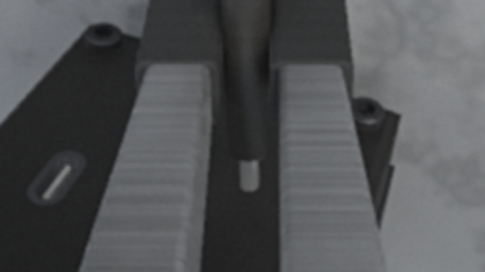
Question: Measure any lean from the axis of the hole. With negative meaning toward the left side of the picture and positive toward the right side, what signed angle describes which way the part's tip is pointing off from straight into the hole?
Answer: +6.1°
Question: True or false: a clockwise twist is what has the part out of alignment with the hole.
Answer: False
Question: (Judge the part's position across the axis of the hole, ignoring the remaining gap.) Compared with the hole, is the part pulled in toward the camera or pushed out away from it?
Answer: Pulled in
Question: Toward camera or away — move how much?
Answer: 3.4 mm away from the camera.
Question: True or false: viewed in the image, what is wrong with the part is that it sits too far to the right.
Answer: True
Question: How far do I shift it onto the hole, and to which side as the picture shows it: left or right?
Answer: 26.8 mm to the left
